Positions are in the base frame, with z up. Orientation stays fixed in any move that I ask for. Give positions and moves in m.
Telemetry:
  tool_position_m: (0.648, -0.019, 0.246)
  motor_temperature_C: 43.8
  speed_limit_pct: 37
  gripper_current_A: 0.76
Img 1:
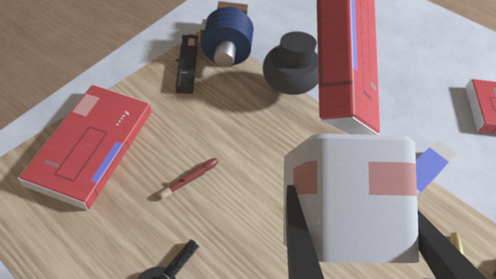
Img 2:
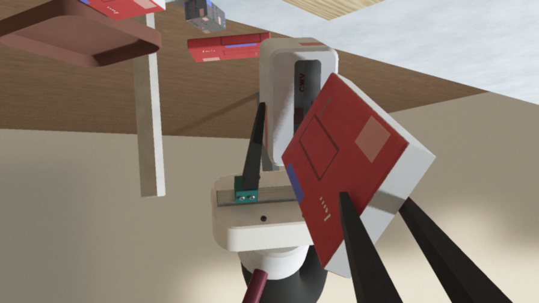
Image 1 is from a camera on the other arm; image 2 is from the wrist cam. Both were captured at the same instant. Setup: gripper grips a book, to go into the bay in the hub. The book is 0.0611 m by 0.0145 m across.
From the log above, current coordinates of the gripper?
(0.648, -0.019, 0.246)
